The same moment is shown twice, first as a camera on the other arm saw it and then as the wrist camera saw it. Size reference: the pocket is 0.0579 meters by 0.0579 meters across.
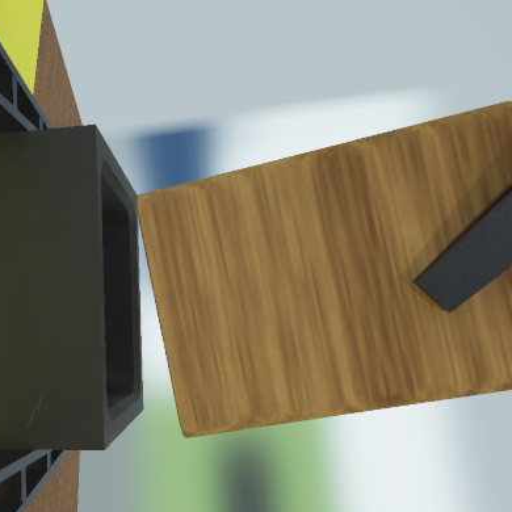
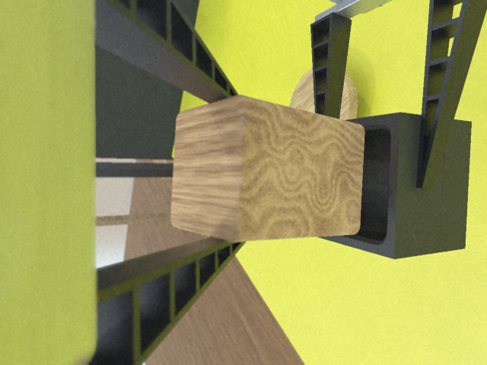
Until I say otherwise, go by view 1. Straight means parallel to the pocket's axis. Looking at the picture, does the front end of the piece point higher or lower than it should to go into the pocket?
lower

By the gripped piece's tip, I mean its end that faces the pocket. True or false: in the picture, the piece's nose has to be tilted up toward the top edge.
True

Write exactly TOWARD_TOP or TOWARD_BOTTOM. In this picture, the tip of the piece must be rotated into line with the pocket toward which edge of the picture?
TOWARD_TOP

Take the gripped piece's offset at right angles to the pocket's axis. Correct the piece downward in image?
No

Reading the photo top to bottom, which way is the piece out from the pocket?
Toward the bottom

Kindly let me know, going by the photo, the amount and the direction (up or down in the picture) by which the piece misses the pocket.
Down, 5.8 mm

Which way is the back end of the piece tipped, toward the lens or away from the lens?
Toward the lens

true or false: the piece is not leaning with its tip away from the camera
false

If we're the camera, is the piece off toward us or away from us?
toward us

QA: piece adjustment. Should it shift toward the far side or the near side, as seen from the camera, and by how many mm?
Far side, 2.3 mm
